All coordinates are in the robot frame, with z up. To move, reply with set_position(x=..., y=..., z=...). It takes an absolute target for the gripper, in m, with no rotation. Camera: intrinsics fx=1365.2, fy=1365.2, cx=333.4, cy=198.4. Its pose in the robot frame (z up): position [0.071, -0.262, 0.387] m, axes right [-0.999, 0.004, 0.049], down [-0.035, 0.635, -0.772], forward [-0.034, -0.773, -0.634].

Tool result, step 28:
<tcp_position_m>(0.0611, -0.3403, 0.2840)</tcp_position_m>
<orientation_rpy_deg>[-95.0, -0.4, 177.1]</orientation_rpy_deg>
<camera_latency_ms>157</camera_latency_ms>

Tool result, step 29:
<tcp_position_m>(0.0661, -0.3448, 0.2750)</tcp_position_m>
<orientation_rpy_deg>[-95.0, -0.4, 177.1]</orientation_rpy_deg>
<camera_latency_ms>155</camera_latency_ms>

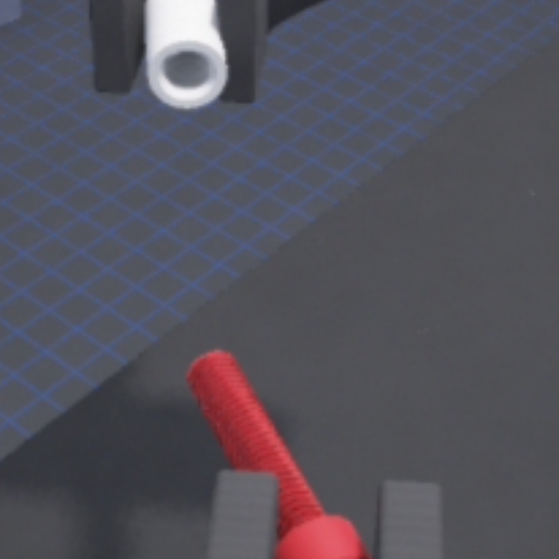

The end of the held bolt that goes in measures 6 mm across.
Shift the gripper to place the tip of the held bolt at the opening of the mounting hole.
set_position(x=0.0742, y=-0.4135, z=0.2685)

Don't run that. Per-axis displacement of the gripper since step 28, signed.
(0.0050, -0.0045, -0.0090)

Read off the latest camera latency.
155 ms

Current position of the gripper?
(0.0661, -0.3448, 0.2750)
